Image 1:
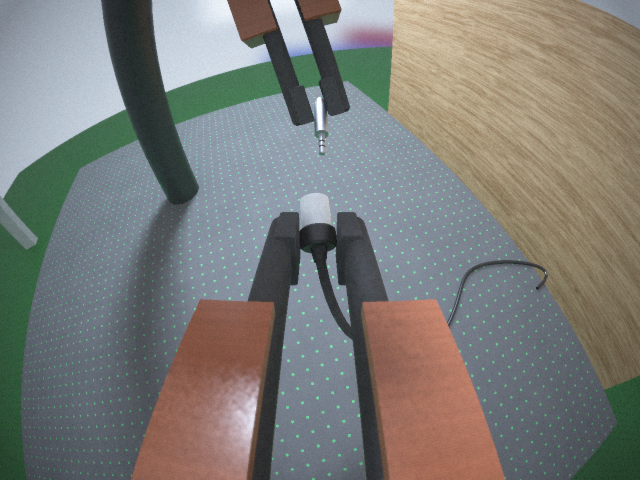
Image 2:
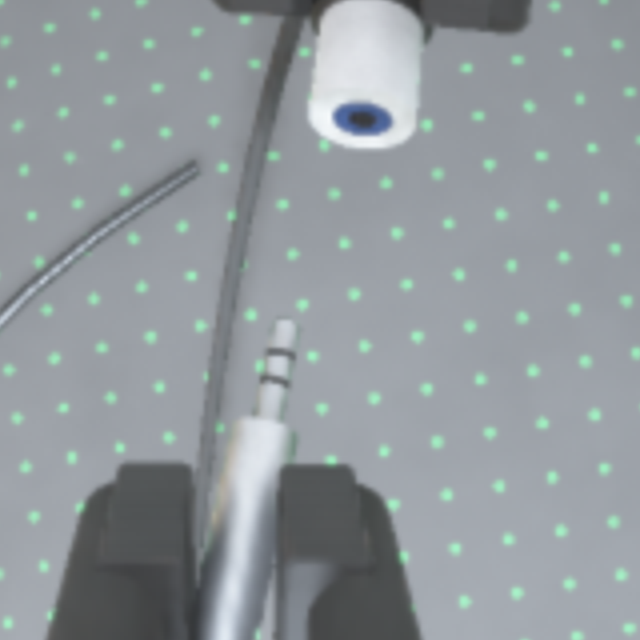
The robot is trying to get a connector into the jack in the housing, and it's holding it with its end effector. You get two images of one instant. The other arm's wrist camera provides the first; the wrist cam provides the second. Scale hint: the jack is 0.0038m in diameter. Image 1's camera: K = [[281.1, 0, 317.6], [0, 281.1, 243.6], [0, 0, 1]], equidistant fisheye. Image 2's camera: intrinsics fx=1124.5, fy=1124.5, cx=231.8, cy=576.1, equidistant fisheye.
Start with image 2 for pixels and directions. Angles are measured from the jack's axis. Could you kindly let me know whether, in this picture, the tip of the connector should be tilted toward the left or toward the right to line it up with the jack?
The tip should be tilted toward the left.
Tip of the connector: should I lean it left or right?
Left.
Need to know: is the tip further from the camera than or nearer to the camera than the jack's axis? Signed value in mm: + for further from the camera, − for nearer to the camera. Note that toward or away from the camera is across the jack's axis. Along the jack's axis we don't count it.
3
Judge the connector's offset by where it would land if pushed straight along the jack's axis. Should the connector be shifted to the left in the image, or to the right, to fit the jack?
It should be shifted to the right.
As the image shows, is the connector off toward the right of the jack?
No
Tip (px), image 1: [322, 154]
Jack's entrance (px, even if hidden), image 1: [314, 200]
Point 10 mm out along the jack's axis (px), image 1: [312, 182]
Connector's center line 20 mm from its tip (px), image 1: [321, 126]
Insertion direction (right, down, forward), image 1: [0.09, 0.94, -0.33]
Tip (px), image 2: [287, 321]
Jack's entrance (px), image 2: [362, 119]
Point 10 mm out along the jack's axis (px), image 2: [355, 184]
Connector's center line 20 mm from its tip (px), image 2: [255, 480]
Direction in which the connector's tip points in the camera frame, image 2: [0.20, -0.96, 0.19]
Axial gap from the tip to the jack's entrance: 28 mm
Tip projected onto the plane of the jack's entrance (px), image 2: [312, 126]
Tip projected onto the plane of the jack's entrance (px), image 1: [328, 200]
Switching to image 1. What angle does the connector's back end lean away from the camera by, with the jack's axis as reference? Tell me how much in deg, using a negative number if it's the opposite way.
-1
